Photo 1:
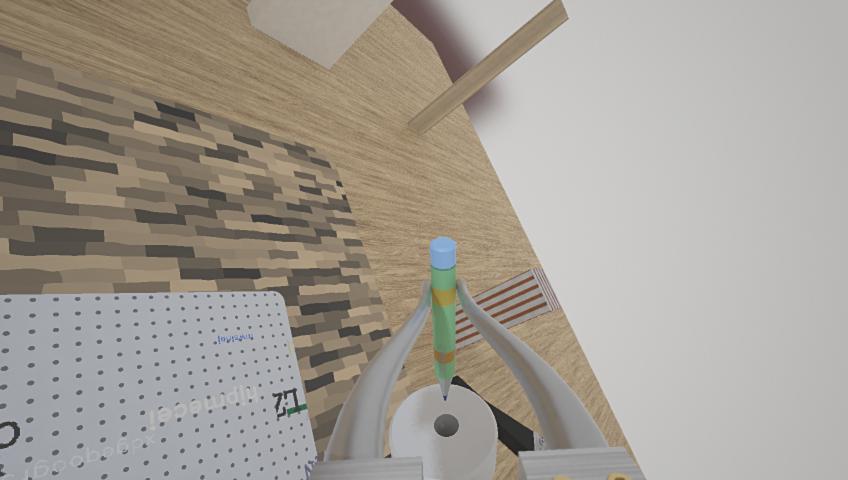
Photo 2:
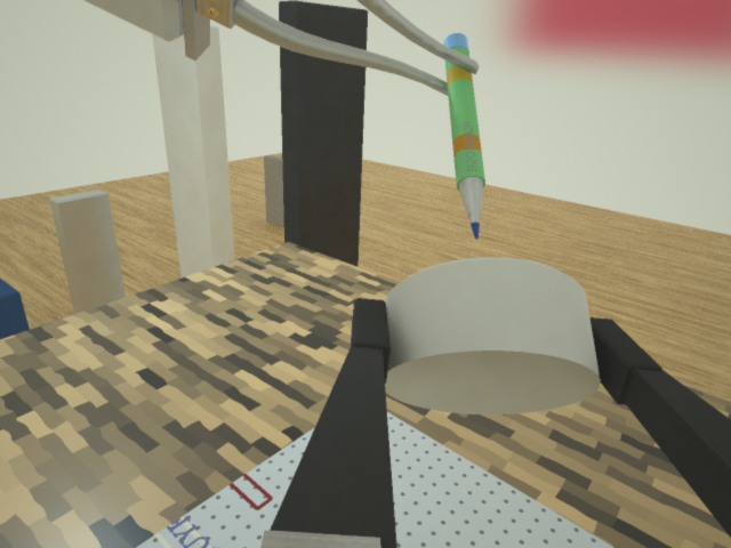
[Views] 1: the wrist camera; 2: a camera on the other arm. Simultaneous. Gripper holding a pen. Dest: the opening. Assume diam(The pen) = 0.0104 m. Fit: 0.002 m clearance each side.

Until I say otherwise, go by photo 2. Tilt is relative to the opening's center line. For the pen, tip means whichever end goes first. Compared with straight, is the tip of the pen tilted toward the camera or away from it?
The tip is tilted 2° away from the camera.
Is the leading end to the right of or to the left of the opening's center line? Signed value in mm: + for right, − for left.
-1.7
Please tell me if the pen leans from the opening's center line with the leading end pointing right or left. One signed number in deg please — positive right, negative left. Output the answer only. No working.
3
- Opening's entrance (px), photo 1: (446, 425)
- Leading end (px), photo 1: (445, 400)
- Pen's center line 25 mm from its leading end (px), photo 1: (444, 369)
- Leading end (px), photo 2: (476, 238)
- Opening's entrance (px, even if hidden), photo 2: (485, 302)
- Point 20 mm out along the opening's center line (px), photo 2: (482, 248)
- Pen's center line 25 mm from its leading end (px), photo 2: (470, 180)
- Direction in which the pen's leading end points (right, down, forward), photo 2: [-0.01, 0.89, -0.47]
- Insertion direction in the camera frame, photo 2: [-0.06, 0.87, -0.49]
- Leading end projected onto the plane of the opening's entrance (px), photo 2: (480, 301)
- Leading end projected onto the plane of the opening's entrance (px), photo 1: (446, 428)
